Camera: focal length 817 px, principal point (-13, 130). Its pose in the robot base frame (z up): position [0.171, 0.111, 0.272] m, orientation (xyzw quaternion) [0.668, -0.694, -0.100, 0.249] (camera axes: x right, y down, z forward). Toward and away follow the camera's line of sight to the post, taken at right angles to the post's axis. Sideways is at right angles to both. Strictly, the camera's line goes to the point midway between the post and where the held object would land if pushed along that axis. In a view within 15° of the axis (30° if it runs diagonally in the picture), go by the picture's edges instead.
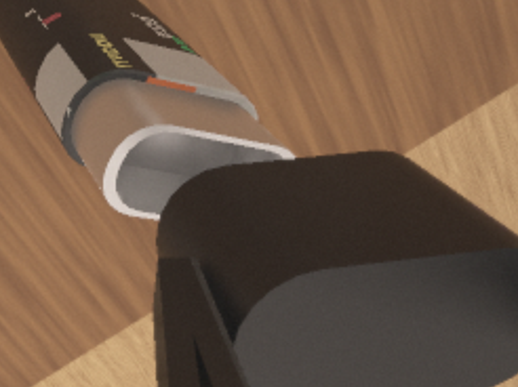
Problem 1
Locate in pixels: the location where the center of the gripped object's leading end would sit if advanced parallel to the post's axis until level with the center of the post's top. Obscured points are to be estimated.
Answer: (218, 143)
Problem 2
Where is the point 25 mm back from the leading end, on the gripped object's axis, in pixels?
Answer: (380, 314)
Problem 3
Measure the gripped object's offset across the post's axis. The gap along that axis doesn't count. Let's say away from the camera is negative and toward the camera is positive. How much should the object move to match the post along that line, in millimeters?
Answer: -5 mm
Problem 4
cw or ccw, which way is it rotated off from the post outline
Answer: ccw
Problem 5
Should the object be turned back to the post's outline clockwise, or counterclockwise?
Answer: clockwise
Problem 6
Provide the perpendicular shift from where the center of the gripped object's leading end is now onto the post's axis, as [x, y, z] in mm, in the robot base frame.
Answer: [-8.1, 1.6, 0.0]
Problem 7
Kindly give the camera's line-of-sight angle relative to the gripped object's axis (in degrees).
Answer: 41 deg
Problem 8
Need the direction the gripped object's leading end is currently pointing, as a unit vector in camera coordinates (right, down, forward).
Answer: [-0.14, -0.40, 0.91]
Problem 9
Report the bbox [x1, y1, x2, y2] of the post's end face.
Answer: [103, 125, 299, 231]
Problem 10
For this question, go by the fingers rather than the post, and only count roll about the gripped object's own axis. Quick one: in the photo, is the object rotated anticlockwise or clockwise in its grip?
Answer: It's rotated anticlockwise in its grip.
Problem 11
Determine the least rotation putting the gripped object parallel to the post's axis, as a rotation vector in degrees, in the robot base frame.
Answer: [4, -5, 0]
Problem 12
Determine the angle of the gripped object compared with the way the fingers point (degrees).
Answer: 8 deg
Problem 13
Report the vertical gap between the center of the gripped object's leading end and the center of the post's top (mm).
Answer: 26 mm
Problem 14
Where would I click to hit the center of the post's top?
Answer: (204, 181)
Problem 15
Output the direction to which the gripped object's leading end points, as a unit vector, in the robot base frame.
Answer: [-0.09, -0.07, -0.99]
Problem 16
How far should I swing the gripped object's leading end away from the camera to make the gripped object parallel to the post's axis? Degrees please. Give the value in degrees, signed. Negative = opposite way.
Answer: -7
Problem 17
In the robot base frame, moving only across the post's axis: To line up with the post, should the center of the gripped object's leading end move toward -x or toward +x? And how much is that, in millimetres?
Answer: -x, 8 mm
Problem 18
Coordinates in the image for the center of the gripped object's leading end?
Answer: (291, 221)
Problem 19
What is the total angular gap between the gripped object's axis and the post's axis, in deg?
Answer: 7 deg
